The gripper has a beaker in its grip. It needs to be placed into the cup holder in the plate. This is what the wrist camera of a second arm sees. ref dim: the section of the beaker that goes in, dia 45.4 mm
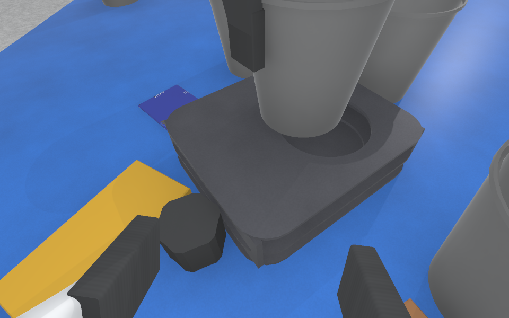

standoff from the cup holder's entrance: 1 mm
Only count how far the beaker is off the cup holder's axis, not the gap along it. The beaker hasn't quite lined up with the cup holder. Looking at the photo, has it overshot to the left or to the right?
It has overshot to the left.
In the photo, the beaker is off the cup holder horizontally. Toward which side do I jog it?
The right side
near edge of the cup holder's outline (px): x=320, y=156
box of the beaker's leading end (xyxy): [260, 86, 341, 137]
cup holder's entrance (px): x=323, y=122
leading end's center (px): x=300, y=109
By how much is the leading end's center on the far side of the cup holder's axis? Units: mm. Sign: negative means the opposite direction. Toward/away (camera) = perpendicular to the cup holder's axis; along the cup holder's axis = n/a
8
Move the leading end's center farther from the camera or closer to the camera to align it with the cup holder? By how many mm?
8 mm closer
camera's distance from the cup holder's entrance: 15.6 cm
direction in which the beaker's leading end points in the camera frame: [0.03, 0.66, 0.75]
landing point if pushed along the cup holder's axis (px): x=300, y=110
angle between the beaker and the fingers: 0.0 deg
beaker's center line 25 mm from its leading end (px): x=304, y=69
